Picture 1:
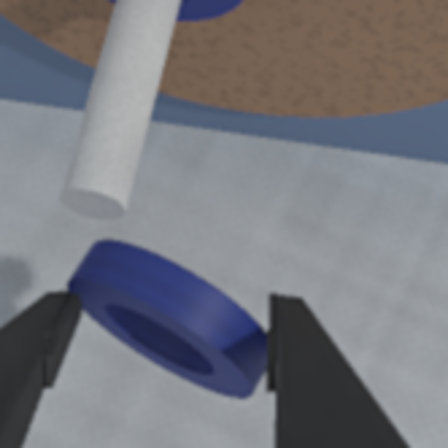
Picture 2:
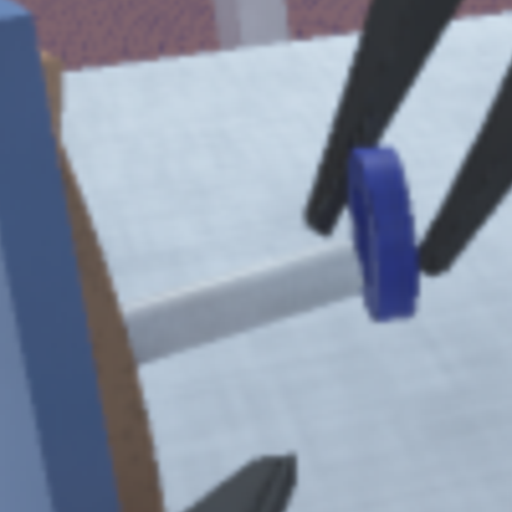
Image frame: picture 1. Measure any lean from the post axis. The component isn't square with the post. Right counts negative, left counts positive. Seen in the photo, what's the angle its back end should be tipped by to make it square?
-18°

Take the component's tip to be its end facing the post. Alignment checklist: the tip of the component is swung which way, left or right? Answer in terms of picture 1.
right

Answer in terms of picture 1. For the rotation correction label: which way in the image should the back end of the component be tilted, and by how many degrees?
Right, 18°

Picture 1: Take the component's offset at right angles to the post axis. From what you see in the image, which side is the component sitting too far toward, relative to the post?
The right

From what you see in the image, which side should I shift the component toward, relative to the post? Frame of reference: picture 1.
The left

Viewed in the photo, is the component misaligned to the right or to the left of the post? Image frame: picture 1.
Right

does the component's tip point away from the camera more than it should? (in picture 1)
no
